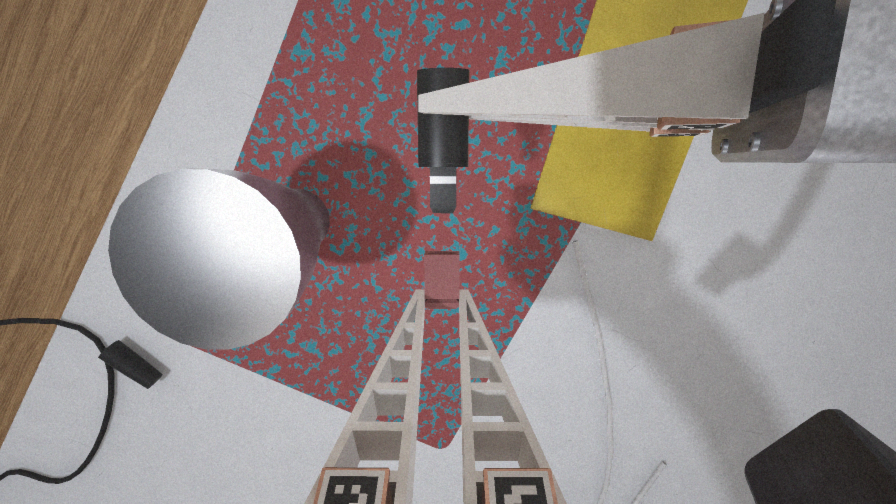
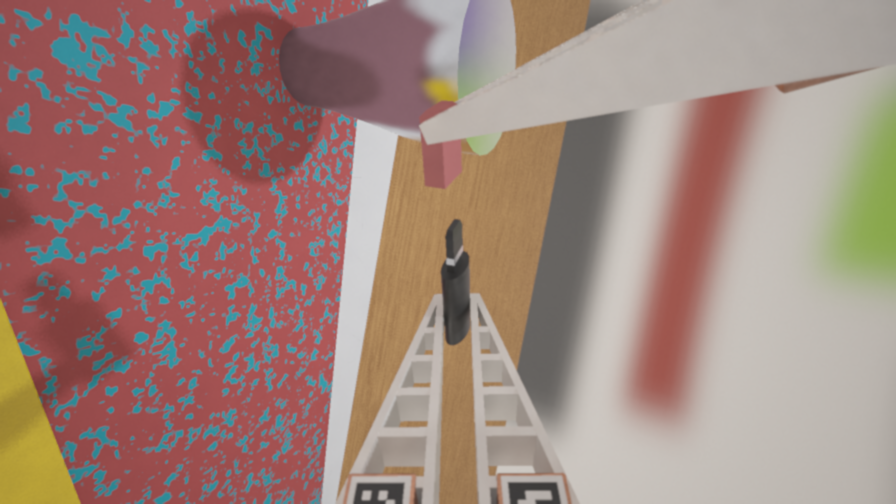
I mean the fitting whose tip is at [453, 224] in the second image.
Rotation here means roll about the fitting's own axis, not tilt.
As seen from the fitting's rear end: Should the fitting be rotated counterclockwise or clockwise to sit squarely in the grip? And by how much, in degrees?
19.1° clockwise
